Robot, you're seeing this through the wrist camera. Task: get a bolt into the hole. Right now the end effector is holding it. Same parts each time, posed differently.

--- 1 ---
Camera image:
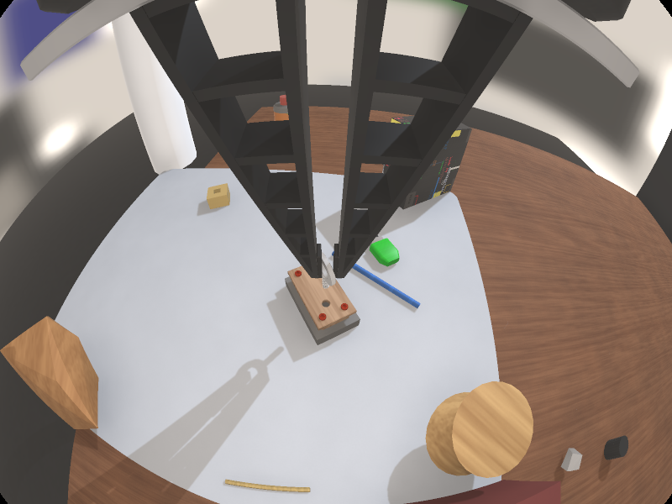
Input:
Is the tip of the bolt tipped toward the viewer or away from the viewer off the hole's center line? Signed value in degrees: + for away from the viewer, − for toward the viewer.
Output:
9

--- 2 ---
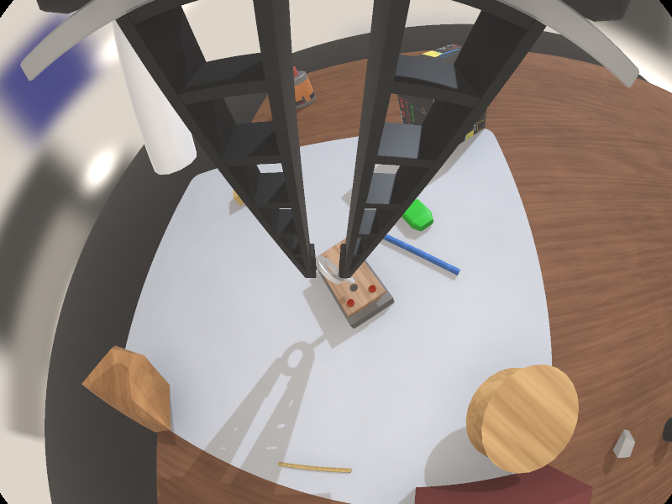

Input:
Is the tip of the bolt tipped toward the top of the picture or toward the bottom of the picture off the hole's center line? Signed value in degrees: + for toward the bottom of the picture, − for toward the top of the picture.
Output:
-2

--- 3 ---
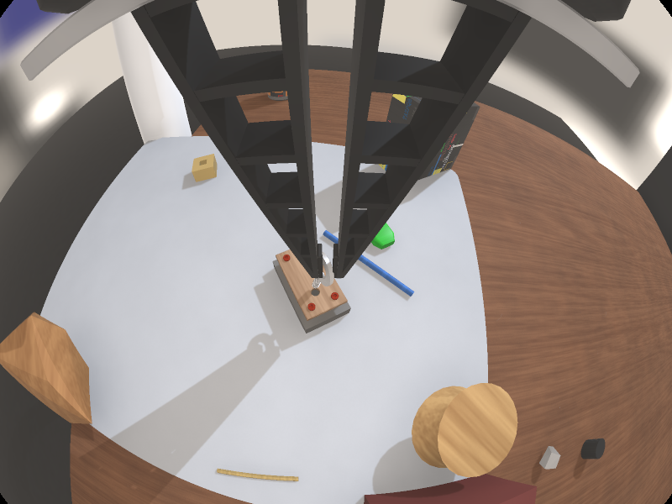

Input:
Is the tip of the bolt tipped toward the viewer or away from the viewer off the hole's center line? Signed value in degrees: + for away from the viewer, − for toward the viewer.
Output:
0

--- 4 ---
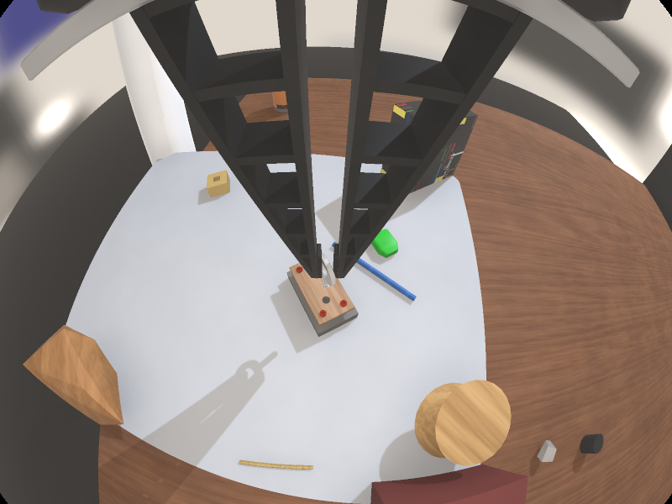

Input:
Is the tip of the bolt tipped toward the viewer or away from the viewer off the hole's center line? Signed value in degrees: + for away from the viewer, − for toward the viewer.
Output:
0
